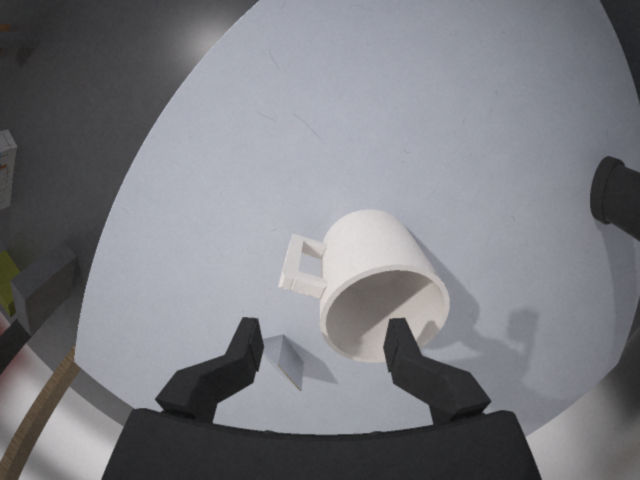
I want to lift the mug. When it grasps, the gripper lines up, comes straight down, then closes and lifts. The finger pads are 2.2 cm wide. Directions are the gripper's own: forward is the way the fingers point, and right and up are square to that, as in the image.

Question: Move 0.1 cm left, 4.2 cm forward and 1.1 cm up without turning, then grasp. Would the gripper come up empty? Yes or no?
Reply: No

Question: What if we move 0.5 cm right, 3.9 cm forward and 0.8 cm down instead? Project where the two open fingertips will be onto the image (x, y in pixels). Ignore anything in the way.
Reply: [281, 299] and [380, 299]

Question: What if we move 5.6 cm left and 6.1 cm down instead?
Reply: [201, 382] and [289, 393]

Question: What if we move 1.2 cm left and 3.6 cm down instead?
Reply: [251, 370] and [357, 373]

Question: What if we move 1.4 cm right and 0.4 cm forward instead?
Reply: [289, 328] and [409, 326]
